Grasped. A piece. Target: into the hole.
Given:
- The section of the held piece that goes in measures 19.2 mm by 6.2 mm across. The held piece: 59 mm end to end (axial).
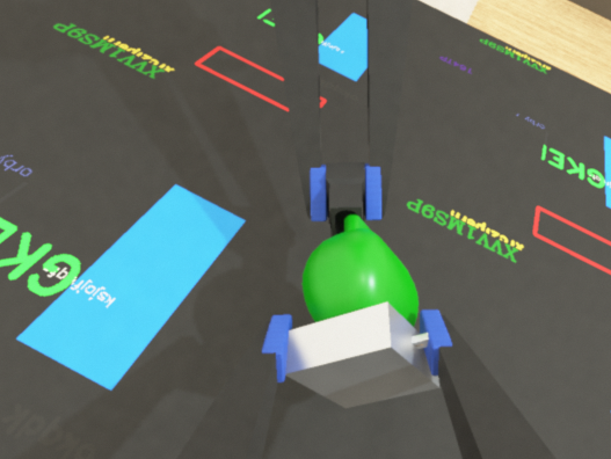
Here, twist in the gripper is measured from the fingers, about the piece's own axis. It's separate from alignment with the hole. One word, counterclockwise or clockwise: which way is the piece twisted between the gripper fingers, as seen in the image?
counterclockwise
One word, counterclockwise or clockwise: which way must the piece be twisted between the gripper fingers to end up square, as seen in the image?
clockwise
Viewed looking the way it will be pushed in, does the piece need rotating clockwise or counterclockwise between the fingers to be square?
clockwise
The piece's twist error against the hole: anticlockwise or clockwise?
The twist error is anticlockwise.
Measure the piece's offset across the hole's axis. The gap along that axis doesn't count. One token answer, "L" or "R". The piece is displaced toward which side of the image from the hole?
R
